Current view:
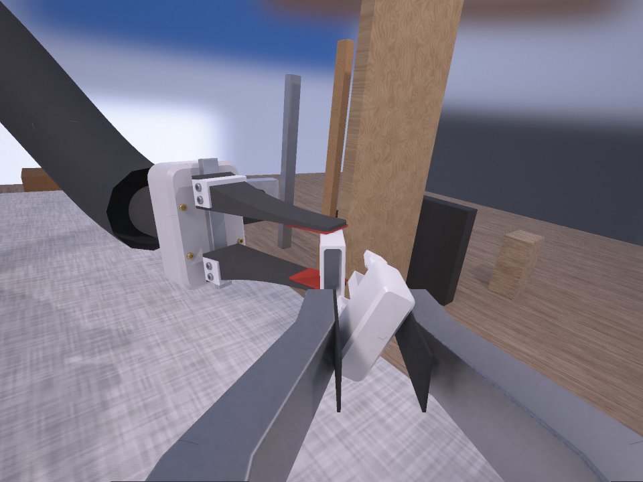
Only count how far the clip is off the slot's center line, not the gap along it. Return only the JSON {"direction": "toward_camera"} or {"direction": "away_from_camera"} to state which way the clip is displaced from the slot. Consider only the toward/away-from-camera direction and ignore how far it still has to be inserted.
{"direction": "toward_camera"}
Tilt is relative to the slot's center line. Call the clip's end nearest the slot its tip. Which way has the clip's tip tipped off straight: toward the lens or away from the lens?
Away from the lens, by 2°.
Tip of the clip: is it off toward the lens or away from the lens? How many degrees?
Away from the lens, 2°
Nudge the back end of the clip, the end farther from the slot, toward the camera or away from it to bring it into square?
Away from it
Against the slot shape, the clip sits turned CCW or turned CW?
CW
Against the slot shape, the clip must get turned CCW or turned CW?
CCW
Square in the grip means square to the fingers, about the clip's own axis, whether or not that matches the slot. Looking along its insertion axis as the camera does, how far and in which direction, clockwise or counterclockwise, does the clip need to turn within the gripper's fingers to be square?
It needs to turn 28° counterclockwise in the fingers.
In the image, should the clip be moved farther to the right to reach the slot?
No
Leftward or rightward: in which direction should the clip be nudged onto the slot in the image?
Leftward
